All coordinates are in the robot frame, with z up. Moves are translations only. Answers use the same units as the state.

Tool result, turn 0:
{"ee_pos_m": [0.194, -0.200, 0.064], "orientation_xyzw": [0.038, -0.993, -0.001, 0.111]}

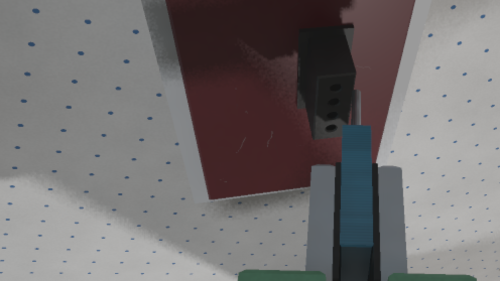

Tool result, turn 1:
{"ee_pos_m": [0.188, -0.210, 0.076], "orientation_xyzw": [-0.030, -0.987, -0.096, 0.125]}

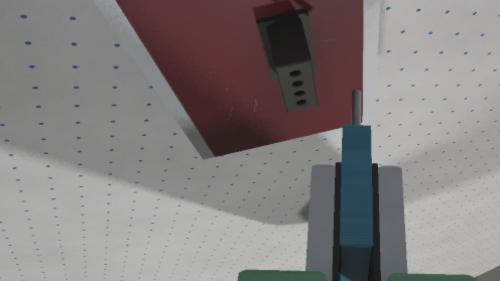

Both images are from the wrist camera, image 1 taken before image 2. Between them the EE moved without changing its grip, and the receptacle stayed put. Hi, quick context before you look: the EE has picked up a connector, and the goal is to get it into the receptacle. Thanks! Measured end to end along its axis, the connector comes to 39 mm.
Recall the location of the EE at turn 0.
[0.194, -0.200, 0.064]
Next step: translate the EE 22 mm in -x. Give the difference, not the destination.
[-0.022, 0.000, 0.000]
